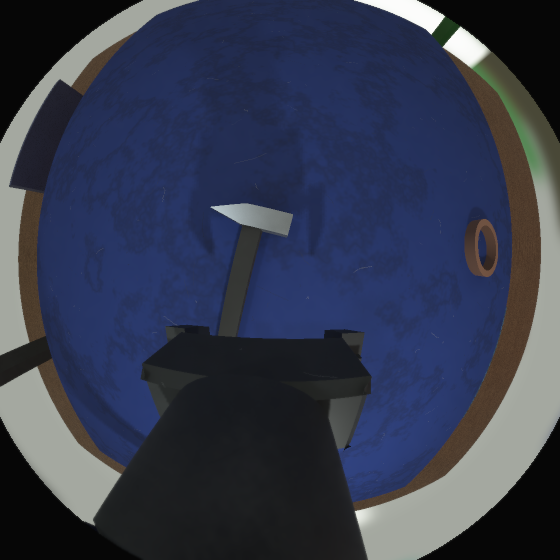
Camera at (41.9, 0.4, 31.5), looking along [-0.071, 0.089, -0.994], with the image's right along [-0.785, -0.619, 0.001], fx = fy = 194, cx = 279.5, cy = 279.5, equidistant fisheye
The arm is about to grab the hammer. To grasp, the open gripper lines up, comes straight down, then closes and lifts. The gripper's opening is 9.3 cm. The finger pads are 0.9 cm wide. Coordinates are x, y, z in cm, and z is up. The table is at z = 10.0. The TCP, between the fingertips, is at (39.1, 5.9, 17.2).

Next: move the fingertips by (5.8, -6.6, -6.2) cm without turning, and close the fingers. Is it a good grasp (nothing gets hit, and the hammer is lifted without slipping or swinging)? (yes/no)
yes

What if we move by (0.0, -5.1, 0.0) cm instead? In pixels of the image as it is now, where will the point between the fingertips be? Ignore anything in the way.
(307, 285)

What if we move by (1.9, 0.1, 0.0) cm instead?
(245, 322)

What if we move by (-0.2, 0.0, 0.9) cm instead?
(266, 341)

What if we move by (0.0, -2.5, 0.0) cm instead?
(285, 312)

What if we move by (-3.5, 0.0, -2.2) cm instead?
(297, 347)

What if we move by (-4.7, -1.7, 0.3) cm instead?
(324, 353)

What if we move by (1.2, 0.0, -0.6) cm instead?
(254, 324)
